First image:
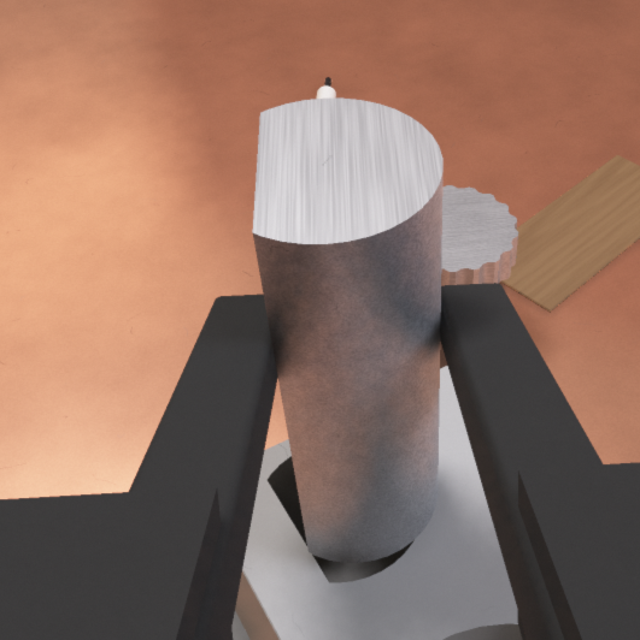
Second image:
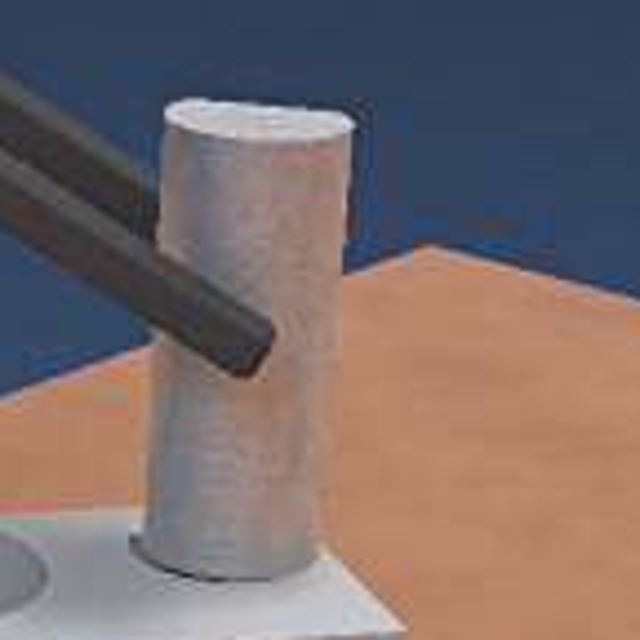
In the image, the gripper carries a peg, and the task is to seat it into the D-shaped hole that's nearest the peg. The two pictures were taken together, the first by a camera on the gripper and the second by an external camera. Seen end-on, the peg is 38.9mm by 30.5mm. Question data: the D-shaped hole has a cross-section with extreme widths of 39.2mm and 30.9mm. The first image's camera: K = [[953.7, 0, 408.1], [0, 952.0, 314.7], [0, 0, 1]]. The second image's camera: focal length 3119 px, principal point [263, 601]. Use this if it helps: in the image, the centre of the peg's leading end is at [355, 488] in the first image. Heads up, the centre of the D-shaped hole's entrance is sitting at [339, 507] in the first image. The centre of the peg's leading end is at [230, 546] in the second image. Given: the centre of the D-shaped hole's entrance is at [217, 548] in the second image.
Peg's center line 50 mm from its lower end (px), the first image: [342, 347]
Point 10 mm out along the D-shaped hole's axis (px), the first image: [337, 482]
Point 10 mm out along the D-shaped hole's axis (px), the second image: [220, 505]
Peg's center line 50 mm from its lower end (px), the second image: [245, 326]
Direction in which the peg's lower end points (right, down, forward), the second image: [-0.06, 0.93, 0.37]
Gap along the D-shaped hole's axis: 2.4 mm
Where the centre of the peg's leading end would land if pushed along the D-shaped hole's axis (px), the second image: [229, 556]
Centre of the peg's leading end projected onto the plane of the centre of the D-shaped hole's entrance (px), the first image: [356, 494]
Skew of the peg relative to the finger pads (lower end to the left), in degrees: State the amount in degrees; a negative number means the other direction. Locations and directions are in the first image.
-1
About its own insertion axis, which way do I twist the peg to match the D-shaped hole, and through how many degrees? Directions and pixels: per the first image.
Counterclockwise, through 27 degrees.
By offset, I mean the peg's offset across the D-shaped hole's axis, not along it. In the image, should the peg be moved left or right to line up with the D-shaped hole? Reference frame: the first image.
Left
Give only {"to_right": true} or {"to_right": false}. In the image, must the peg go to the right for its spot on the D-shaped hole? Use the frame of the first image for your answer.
{"to_right": false}
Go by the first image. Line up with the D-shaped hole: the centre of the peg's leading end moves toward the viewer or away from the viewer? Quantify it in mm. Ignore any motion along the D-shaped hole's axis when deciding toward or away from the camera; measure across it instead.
Toward, 3.1 mm
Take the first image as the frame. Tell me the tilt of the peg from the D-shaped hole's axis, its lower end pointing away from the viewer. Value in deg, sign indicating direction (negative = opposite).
1
